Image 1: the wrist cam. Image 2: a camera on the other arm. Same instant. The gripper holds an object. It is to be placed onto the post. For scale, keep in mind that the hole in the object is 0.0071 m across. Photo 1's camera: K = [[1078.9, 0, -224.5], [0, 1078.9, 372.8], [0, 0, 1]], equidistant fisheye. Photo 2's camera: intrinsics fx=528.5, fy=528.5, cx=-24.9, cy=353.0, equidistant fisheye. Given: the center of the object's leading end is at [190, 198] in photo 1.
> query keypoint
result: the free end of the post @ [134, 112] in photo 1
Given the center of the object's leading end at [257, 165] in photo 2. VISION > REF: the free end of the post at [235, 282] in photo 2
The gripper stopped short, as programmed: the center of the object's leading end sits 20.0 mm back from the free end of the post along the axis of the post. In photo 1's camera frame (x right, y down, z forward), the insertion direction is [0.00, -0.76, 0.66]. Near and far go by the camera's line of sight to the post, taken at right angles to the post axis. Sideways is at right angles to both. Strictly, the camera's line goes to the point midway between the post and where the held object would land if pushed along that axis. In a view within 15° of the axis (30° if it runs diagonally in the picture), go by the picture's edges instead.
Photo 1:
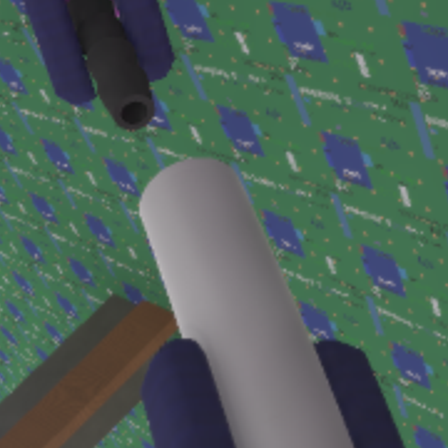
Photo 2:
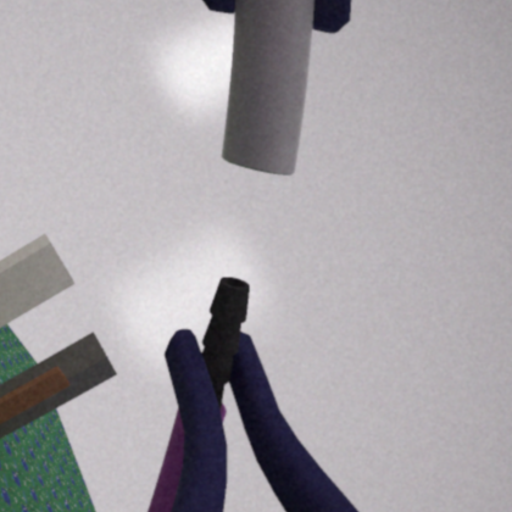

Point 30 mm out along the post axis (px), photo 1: [205, 292]
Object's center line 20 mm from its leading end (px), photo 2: [272, 29]
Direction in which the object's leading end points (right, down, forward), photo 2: [0.00, 0.85, 0.52]
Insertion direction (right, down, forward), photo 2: [0.00, 0.85, 0.52]
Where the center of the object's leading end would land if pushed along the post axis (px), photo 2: [234, 291]
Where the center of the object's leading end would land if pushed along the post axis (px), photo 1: [142, 87]
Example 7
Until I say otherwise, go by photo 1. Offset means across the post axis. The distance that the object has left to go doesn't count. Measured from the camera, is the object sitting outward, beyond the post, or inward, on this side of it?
Inward
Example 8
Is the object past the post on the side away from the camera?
No
